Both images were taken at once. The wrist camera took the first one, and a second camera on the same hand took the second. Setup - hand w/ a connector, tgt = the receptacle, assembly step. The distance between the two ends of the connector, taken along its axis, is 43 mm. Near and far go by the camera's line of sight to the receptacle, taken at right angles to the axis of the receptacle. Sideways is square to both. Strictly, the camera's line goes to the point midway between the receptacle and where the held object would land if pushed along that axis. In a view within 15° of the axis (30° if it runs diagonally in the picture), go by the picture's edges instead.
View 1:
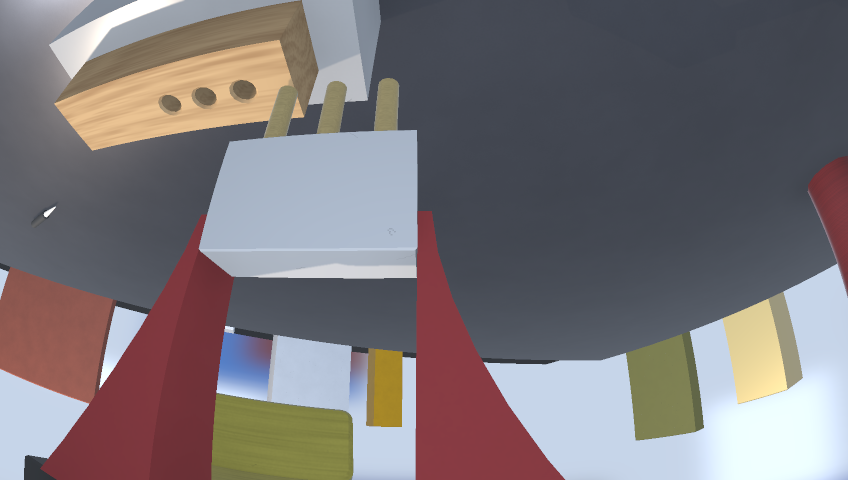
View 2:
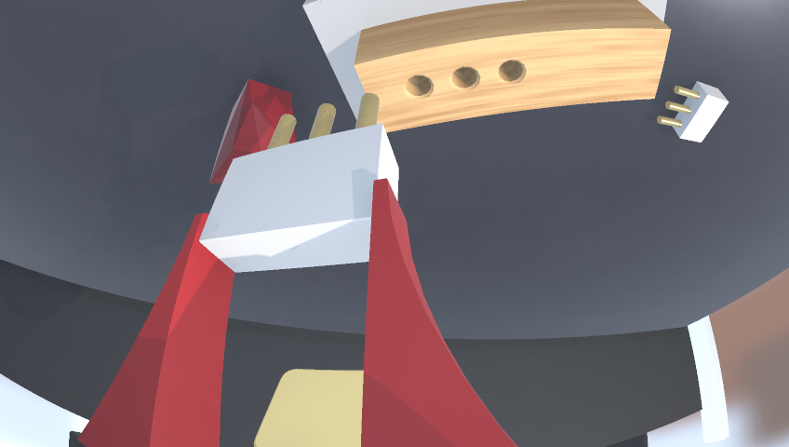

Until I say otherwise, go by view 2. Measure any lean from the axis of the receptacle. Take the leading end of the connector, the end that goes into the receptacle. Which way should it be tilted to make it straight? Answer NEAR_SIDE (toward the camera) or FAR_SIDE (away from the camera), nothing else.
NEAR_SIDE
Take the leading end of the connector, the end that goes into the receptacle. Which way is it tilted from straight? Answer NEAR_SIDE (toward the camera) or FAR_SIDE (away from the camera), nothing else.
FAR_SIDE
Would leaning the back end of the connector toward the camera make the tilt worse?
Yes
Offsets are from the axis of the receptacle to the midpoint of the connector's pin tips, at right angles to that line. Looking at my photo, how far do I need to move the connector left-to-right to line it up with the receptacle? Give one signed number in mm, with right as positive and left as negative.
+35.3 mm
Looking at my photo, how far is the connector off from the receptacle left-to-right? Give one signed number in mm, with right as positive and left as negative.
-35.3 mm
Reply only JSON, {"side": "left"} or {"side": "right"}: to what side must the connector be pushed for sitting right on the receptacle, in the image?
{"side": "right"}
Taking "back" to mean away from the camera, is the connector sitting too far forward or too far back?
too far back
